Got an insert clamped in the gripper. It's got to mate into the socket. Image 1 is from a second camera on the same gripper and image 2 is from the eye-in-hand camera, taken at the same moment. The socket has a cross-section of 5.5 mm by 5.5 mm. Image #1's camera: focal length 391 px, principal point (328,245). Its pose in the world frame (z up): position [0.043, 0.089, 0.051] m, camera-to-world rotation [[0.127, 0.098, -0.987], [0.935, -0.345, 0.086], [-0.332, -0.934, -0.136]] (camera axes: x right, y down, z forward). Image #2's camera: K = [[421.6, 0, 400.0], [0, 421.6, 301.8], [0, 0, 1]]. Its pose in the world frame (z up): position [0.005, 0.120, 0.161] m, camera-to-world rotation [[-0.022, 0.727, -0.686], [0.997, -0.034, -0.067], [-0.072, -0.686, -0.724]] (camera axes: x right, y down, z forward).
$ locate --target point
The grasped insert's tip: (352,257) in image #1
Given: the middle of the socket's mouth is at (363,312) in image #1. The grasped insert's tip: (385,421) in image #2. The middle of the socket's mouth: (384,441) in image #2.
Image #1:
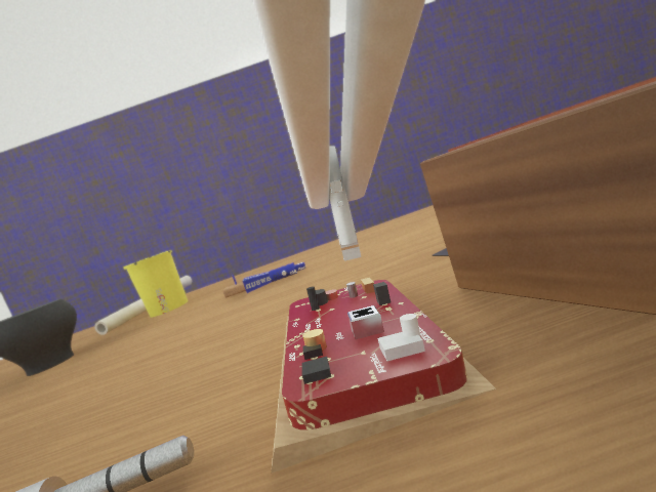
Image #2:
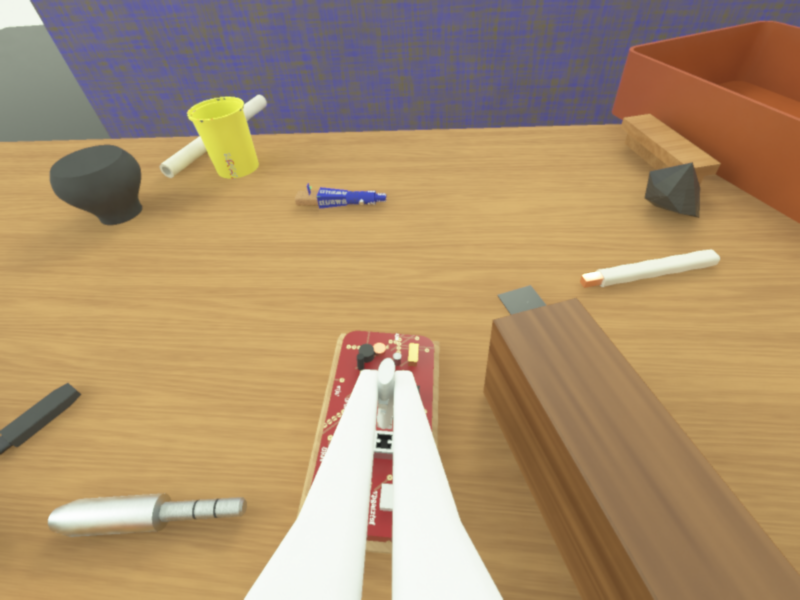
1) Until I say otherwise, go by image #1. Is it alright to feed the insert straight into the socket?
No. Roll the insert 4 degrees counterclockwise, as seen from its tail end. Shift the insert 1 mm left and 1 mm away from the camera. Then push it straight in.
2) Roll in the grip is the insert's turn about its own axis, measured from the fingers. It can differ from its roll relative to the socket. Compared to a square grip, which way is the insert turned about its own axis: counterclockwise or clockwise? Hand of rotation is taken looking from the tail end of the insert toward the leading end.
clockwise
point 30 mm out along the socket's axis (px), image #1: (338,210)
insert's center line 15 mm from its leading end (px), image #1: (340,205)
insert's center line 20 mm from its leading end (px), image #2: (386,390)
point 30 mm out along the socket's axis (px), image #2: (384,399)
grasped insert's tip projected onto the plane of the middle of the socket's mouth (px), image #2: (385,443)
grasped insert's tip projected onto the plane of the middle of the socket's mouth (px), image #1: (365,312)
